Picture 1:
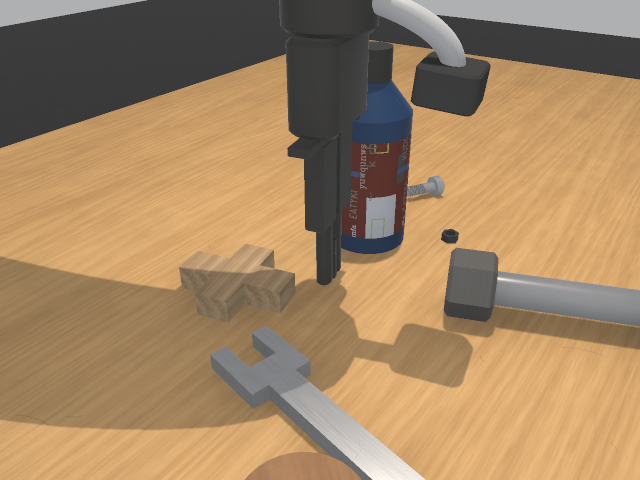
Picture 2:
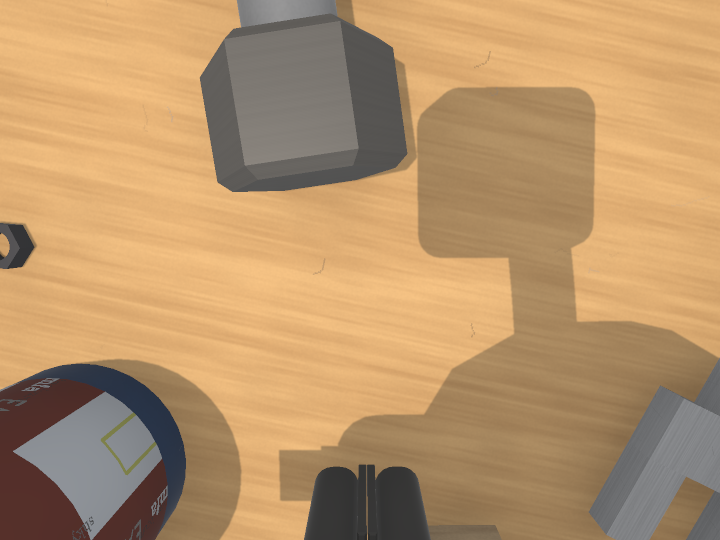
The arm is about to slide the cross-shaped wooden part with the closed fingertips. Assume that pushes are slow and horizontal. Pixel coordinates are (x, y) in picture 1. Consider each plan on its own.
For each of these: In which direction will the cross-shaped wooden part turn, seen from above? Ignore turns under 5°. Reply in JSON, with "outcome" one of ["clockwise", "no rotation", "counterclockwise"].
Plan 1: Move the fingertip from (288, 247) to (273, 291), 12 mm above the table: {"outcome": "clockwise"}
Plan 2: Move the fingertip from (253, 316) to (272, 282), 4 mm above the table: {"outcome": "counterclockwise"}
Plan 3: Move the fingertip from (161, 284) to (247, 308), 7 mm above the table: {"outcome": "counterclockwise"}
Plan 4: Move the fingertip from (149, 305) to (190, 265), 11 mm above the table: {"outcome": "clockwise"}
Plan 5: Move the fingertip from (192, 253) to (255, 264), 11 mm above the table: {"outcome": "clockwise"}
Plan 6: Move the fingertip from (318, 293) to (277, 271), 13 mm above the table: {"outcome": "counterclockwise"}
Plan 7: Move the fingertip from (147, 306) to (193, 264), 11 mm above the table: {"outcome": "clockwise"}
